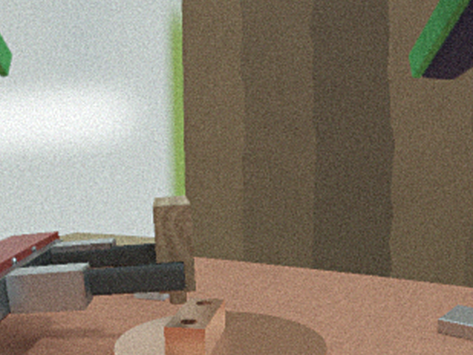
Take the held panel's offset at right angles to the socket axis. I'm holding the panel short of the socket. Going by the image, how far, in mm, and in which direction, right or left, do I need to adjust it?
10.3 mm, right
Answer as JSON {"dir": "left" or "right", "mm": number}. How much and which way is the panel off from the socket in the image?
{"dir": "left", "mm": 10.3}
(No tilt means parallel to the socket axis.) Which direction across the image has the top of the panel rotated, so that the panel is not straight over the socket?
Left
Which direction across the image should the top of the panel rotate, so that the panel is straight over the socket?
Right
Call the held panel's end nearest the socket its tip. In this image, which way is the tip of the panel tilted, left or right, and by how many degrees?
Right, 2.7 degrees
